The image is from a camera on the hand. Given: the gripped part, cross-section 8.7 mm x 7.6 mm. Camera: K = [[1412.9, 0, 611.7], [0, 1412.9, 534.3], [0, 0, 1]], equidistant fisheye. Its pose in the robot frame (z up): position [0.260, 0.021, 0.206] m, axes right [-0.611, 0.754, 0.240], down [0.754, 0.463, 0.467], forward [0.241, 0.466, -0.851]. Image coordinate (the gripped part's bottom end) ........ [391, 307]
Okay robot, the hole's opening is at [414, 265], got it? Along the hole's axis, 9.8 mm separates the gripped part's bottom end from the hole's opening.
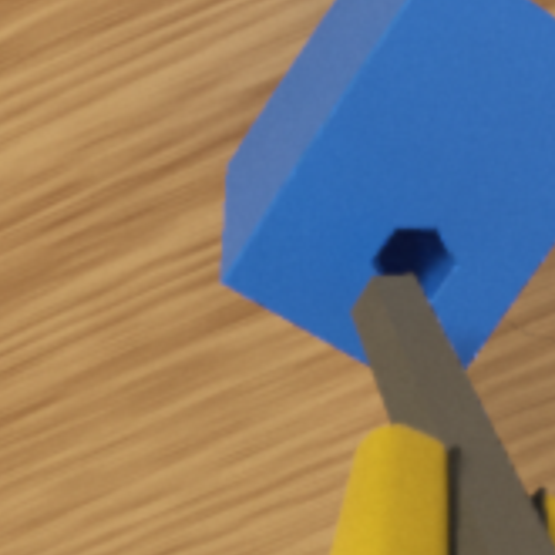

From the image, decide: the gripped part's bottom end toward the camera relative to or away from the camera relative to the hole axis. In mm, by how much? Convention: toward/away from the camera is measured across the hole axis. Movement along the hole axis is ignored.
Away, 0.3 mm
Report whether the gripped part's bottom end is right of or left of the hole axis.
Left
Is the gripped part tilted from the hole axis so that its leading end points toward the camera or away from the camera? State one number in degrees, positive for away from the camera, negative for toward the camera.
-4
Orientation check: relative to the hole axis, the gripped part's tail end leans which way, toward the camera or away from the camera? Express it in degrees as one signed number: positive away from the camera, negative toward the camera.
4
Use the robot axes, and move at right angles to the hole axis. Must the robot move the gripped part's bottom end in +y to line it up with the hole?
Yes
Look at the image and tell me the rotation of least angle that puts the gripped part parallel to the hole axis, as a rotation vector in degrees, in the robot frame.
[4, 0, 0]
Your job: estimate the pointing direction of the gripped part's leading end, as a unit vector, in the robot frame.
[0.00, -0.08, -1.00]
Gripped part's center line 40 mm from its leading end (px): [472, 493]
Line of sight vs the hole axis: 18°
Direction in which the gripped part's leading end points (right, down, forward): [-0.30, -0.50, 0.81]
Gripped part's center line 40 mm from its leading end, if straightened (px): [442, 473]
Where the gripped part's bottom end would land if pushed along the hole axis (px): [382, 279]
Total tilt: 4°
